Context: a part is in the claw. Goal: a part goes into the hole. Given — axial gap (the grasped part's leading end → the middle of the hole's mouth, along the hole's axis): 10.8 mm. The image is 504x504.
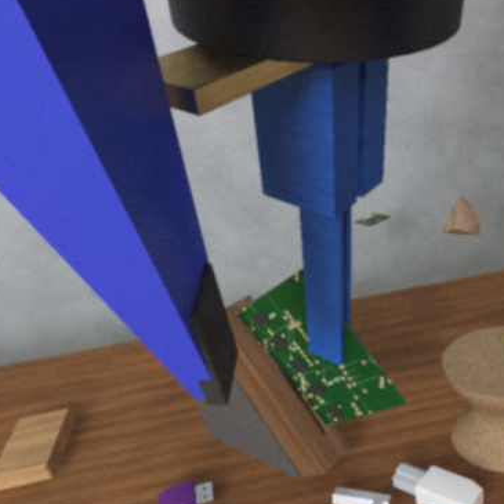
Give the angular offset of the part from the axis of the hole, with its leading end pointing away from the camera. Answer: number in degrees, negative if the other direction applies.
0
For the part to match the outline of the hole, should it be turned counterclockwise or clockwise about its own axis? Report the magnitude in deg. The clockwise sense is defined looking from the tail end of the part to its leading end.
Clockwise, 7 deg
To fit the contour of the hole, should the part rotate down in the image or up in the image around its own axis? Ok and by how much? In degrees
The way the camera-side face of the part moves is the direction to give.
Up, 7 deg
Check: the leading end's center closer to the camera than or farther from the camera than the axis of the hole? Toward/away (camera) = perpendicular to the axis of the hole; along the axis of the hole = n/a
Closer
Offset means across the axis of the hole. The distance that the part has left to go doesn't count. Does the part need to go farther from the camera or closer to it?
Farther from the camera, by 8 mm.
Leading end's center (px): x=283, y=370
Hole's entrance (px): x=288, y=376
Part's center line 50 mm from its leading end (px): x=344, y=343
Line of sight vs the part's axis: 33 deg
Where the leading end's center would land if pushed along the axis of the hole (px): x=271, y=375
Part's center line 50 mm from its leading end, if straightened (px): x=344, y=343
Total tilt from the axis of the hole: 0 deg
